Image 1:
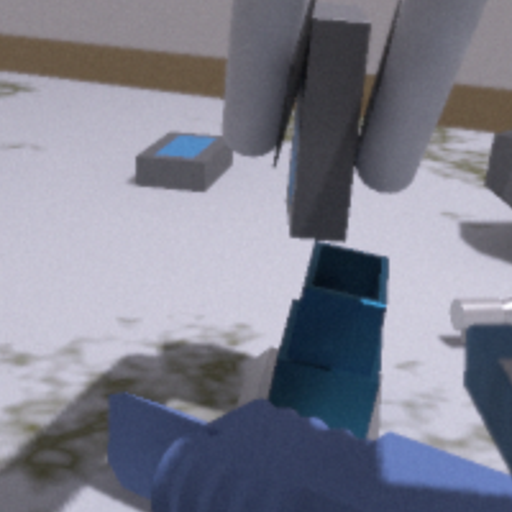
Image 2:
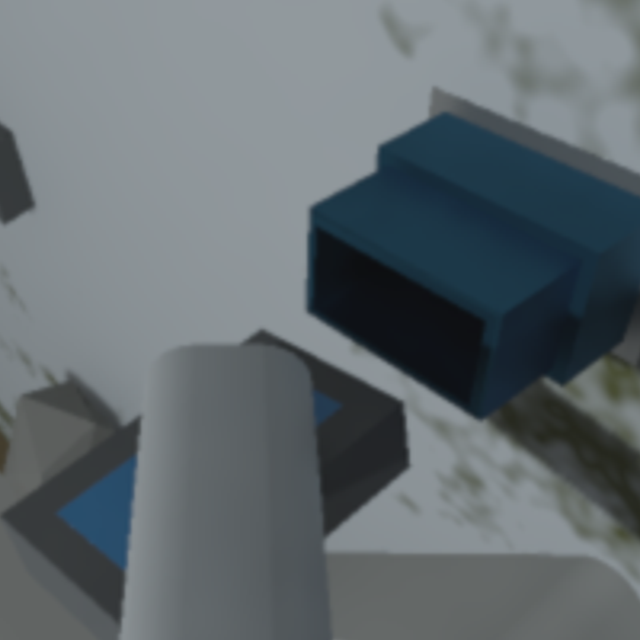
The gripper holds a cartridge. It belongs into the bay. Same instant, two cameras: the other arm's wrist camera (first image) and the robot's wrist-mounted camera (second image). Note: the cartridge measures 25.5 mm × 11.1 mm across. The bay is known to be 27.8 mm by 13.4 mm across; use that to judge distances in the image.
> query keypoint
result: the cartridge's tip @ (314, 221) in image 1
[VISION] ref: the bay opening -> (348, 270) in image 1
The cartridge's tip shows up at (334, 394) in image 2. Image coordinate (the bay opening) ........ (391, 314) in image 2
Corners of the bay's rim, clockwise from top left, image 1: (321, 243), (381, 257), (378, 301), (312, 285)
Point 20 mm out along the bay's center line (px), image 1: (369, 179)
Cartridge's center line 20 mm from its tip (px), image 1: (324, 127)
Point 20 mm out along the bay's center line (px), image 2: (277, 386)
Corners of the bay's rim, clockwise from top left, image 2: (315, 225), (486, 321), (469, 406), (312, 308)
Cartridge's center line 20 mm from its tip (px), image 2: (222, 481)
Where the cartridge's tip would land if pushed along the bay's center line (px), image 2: (379, 365)
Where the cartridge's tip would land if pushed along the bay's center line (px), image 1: (305, 259)
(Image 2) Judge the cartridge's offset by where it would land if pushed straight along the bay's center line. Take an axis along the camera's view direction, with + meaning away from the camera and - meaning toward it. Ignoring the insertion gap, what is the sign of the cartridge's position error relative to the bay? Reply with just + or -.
+
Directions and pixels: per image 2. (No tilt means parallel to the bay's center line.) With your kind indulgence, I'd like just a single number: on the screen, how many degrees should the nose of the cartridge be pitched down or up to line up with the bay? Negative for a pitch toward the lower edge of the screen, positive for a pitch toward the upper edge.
-4°
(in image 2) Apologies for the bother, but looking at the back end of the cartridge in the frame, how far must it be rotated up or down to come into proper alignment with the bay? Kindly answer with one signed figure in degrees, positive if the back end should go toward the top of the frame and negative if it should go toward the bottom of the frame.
+4°
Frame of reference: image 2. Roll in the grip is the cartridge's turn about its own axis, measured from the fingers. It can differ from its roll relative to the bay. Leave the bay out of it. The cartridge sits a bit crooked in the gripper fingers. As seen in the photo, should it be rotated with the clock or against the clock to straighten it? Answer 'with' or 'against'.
with
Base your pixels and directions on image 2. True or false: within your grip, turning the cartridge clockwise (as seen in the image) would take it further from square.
False
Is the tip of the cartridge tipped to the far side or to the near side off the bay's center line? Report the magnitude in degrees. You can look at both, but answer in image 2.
4 deg to the near side
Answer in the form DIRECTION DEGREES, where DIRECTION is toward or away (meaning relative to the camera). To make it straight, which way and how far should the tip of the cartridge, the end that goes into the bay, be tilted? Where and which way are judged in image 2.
away 4
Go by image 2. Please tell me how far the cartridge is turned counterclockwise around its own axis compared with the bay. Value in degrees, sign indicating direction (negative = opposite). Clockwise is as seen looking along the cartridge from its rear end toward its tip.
8
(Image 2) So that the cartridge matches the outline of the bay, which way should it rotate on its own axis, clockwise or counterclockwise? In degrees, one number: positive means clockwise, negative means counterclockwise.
8
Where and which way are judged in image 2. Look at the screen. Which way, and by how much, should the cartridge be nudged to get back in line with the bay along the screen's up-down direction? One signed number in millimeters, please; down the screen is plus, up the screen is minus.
-4.8 mm
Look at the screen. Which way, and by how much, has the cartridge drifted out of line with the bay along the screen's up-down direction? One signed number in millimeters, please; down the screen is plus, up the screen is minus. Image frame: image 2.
+4.8 mm
